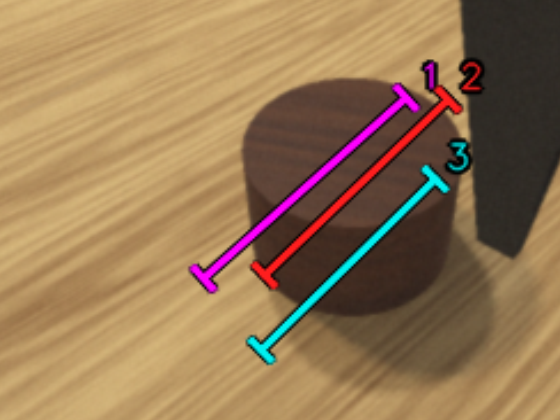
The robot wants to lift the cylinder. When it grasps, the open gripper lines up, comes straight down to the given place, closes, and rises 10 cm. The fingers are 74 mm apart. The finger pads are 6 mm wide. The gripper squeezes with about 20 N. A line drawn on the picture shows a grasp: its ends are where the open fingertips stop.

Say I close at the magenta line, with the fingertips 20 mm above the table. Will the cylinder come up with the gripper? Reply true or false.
true
